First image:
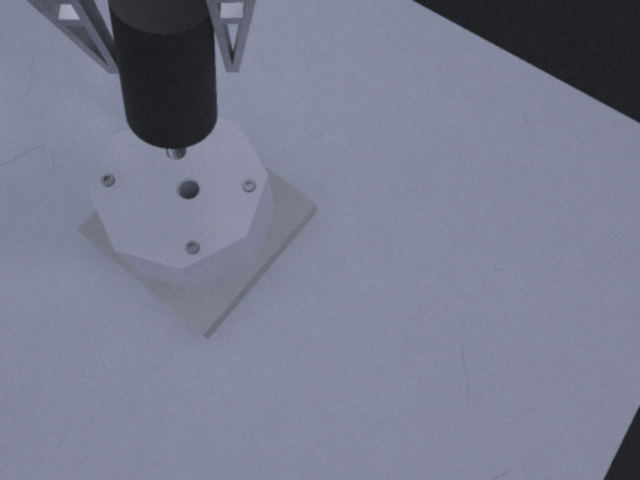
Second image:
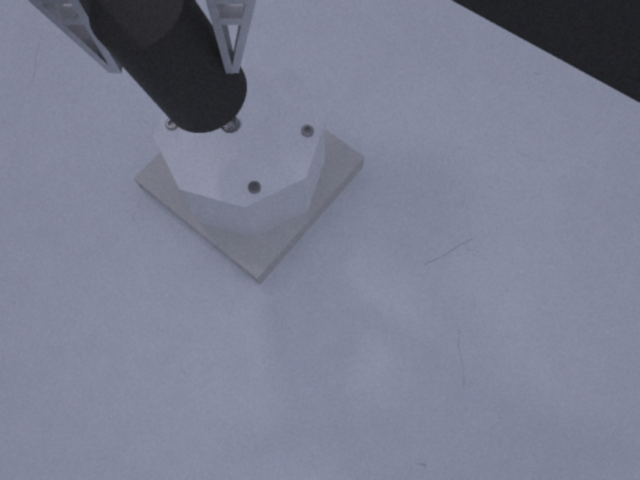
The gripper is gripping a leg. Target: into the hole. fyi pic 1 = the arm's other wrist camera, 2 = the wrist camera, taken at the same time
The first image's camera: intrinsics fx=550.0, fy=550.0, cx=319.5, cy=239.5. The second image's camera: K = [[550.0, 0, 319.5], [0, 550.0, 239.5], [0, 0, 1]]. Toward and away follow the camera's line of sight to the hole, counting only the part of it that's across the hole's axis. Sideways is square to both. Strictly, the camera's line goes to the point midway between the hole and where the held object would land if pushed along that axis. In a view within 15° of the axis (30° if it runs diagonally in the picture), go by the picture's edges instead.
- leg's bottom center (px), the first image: [176, 151]
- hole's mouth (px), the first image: [188, 188]
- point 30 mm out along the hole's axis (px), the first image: [169, 153]
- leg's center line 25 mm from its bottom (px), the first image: [172, 110]
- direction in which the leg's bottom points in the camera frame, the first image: [-0.18, 0.43, 0.88]
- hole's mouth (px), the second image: [230, 123]
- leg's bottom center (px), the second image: [227, 121]
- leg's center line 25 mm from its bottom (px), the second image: [203, 90]
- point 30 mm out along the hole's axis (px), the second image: [217, 80]
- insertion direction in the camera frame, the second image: [0.00, 0.34, 0.94]
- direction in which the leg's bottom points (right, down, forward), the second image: [0.18, 0.22, 0.96]
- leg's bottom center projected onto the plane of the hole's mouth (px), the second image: [233, 141]
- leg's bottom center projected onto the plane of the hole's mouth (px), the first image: [185, 169]
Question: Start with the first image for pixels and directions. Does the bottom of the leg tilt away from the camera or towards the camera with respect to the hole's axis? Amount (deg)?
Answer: 1° towards
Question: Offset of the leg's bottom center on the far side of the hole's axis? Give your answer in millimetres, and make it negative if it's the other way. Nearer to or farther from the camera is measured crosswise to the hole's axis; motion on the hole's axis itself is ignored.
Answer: 8.5
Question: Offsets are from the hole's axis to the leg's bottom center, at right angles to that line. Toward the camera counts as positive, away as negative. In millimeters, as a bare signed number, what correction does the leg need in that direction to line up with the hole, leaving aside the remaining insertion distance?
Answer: 8.5
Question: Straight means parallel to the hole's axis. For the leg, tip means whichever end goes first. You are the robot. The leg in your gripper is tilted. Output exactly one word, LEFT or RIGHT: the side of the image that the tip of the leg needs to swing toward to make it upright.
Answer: RIGHT
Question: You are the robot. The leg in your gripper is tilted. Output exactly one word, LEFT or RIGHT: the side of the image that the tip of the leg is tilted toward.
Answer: LEFT
